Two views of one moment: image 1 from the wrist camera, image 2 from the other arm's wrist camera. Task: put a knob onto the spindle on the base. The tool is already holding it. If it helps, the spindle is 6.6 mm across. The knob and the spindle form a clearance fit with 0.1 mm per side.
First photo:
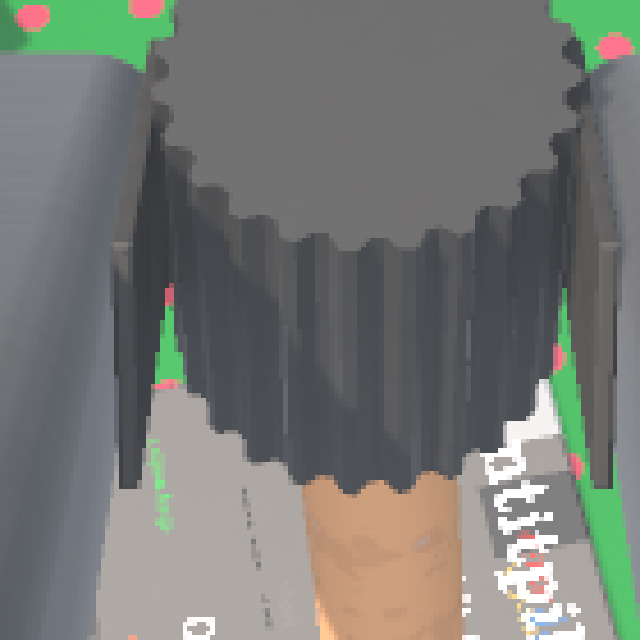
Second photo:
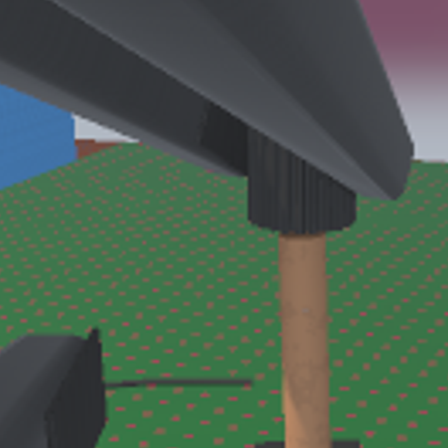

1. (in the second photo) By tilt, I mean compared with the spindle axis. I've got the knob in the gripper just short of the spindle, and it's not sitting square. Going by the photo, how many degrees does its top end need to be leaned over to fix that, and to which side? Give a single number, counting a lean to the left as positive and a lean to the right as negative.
2°
